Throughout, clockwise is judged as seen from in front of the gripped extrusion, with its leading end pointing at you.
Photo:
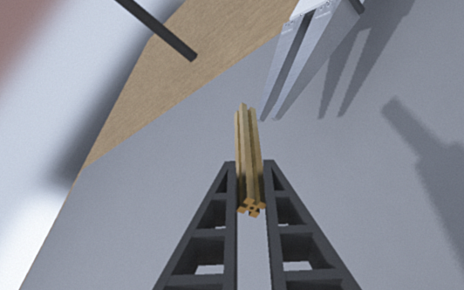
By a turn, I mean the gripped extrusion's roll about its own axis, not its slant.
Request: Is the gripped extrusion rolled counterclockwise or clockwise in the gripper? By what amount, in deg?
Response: 31° counterclockwise

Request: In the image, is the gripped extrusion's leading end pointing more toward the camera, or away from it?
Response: Away
